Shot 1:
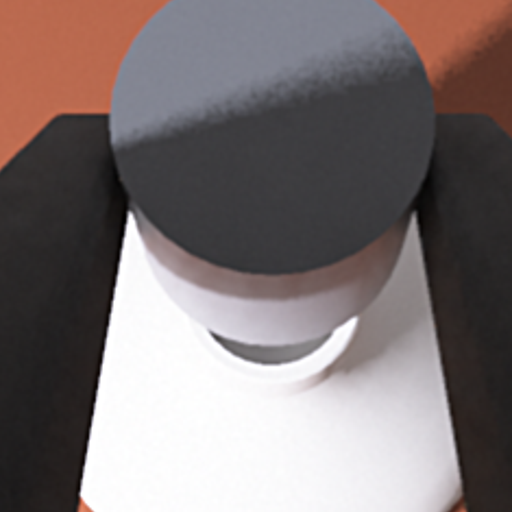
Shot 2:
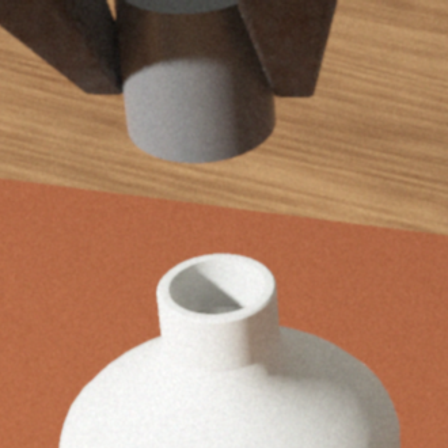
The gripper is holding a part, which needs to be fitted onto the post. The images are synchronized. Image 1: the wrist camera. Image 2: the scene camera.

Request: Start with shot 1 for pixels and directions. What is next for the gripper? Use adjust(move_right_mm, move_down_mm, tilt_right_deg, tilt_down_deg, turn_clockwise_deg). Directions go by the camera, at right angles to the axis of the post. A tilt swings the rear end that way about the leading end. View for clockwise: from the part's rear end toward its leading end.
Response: adjust(-0.1, -0.1, 0, 0, 0)
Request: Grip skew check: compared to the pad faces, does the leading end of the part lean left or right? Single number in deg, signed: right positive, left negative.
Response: 0
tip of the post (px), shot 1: (271, 290)
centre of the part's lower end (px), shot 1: (272, 213)
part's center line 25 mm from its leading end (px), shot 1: (272, 129)
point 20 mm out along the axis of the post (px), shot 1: (271, 247)
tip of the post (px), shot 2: (216, 286)
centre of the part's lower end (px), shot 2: (202, 124)
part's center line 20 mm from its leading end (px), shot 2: (192, 20)
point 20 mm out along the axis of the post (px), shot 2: (208, 191)
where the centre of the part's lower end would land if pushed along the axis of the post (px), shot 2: (217, 287)
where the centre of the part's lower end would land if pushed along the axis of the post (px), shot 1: (272, 292)
